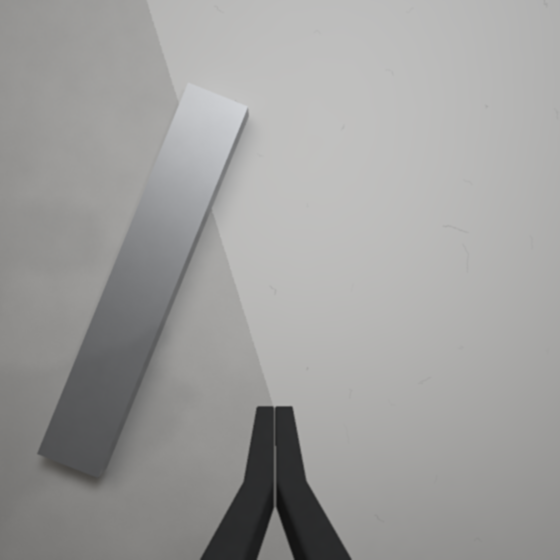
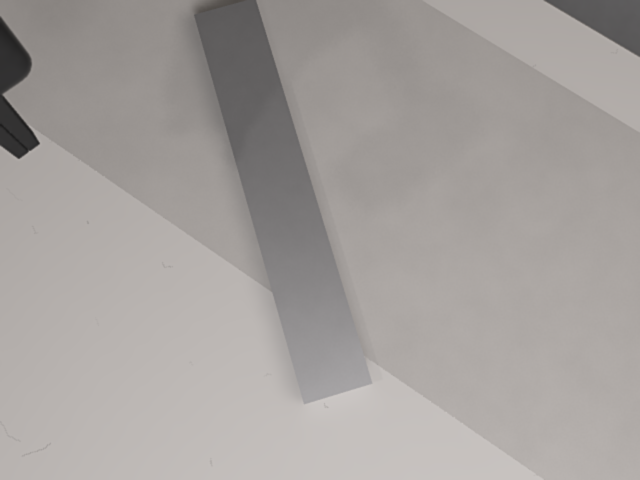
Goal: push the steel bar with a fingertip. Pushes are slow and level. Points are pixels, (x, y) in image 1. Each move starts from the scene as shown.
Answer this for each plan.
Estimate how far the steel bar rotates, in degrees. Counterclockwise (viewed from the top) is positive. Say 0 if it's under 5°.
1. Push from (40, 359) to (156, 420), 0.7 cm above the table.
26
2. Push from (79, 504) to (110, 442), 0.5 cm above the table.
0
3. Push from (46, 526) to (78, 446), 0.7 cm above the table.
0
